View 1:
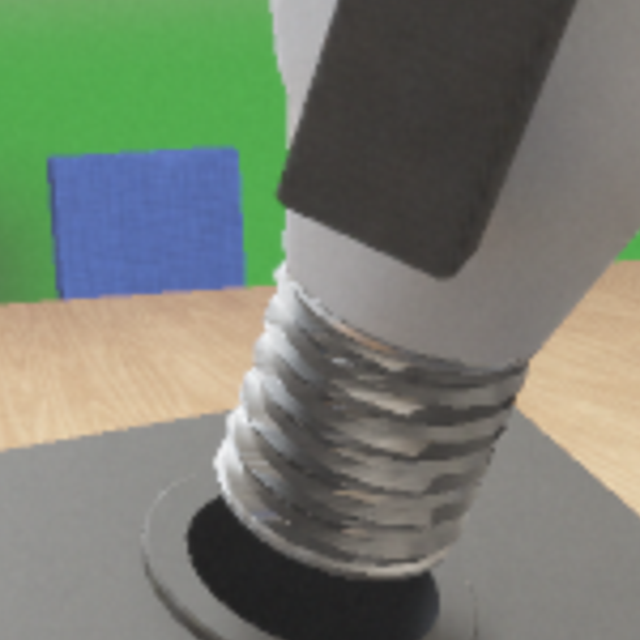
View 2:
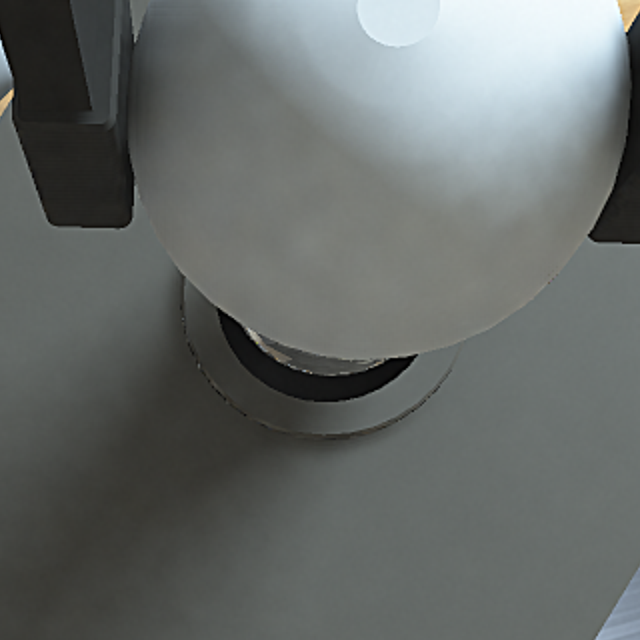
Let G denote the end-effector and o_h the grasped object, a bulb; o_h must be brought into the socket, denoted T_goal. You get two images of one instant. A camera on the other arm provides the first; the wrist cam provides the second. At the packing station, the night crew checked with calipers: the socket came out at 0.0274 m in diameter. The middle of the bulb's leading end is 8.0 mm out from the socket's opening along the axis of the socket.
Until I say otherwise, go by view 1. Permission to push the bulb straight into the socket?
Yes. It's lined up and straight, so guide it straight in.
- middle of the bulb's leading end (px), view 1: (335, 505)
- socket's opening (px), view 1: (314, 567)
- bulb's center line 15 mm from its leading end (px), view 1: (381, 381)
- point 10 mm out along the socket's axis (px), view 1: (344, 490)
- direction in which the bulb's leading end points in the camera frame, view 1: [-0.27, 0.74, 0.61]
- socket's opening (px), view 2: (326, 293)
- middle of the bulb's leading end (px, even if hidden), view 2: (331, 273)
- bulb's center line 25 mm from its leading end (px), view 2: (347, 210)
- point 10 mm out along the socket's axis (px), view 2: (332, 272)
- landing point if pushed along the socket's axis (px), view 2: (326, 290)
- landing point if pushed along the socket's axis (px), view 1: (311, 566)
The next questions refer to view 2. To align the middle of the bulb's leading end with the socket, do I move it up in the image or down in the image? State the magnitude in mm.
0.3 mm down
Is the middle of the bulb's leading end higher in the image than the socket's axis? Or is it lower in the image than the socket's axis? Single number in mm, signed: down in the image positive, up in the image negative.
-0.3
